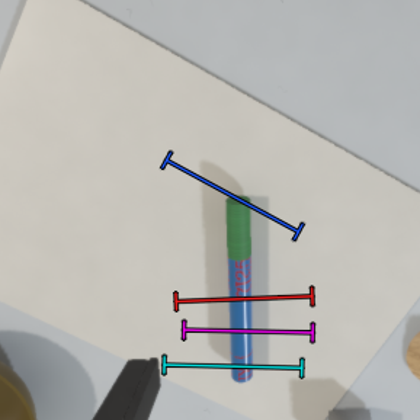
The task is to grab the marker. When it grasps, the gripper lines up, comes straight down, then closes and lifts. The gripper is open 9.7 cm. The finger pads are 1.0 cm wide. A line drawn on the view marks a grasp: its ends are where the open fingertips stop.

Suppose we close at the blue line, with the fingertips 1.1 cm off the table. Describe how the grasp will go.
It slips out as the fingers close.
